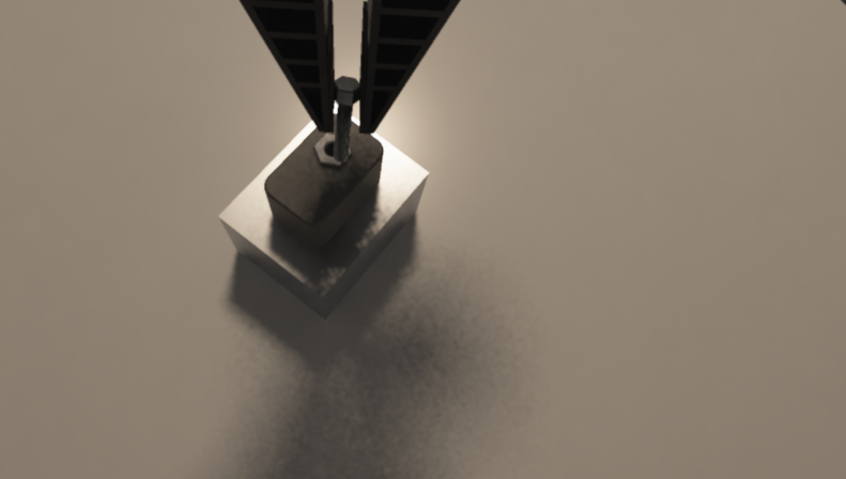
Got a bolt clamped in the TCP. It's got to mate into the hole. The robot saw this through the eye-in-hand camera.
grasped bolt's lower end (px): (340, 157)
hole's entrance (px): (332, 148)
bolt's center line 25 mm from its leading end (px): (346, 96)
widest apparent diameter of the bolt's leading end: 14 px
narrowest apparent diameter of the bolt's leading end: 10 px
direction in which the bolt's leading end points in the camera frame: [-0.17, 0.62, 0.77]
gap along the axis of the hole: 10.8 mm
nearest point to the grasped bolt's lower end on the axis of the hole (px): (332, 133)
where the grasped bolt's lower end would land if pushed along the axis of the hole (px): (340, 171)
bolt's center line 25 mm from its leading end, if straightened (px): (340, 118)
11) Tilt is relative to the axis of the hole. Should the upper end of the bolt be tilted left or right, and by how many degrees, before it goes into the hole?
Left, 5 degrees
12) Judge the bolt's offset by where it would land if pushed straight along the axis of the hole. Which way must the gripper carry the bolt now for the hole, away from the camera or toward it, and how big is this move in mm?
Away from the camera, 9.0 mm.
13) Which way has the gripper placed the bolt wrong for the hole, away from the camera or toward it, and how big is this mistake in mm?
Toward the camera, 9.0 mm.
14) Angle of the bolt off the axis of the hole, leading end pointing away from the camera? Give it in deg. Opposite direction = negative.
-20
